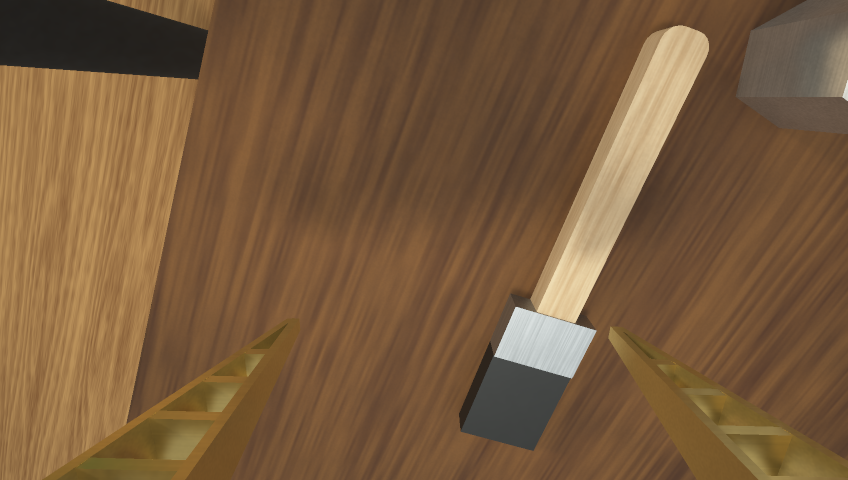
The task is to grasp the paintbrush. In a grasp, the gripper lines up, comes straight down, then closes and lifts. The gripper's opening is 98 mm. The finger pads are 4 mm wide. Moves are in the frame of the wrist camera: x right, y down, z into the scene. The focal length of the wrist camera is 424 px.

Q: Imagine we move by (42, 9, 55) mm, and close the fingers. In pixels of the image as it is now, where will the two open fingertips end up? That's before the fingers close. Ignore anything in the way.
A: (429, 320) and (649, 326)

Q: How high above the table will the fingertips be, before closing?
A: 7 mm

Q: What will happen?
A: It's held firmly, and lifts cleanly.
